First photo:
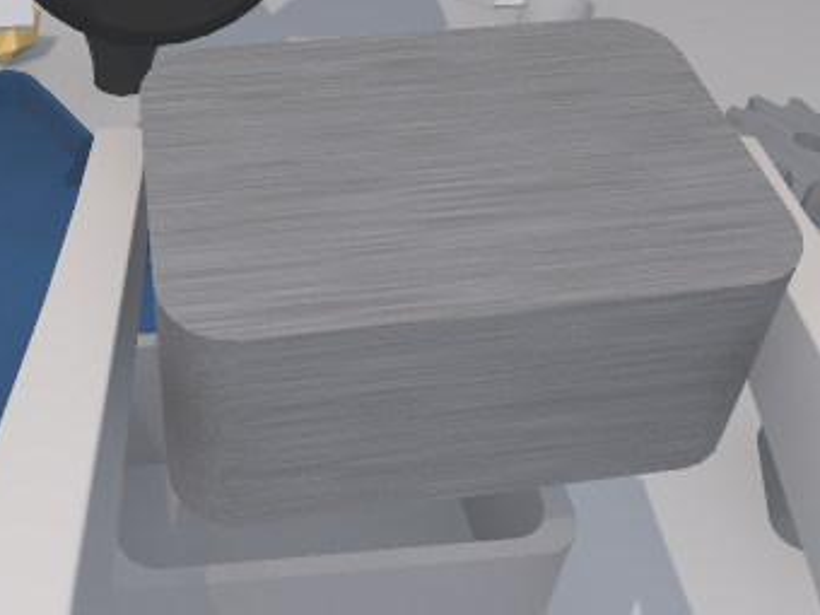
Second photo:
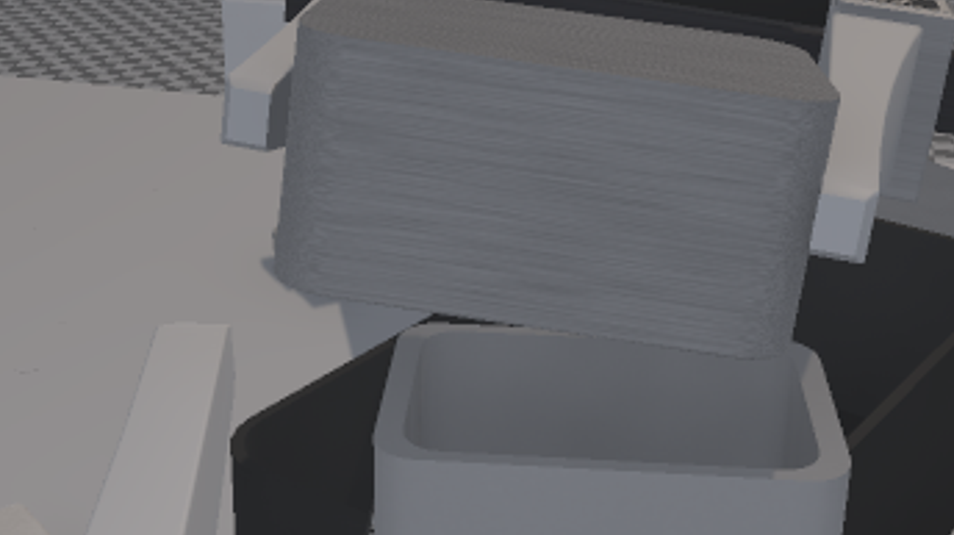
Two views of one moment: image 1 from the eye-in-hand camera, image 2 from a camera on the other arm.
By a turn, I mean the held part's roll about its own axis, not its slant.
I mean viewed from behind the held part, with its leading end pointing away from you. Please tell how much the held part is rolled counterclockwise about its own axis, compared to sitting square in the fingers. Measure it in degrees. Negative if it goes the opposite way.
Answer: 8

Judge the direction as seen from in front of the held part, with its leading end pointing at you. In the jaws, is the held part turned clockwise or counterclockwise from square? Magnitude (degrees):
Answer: 8° clockwise

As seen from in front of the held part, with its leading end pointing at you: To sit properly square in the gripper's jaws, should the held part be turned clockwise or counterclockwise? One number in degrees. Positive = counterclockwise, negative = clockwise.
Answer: 8
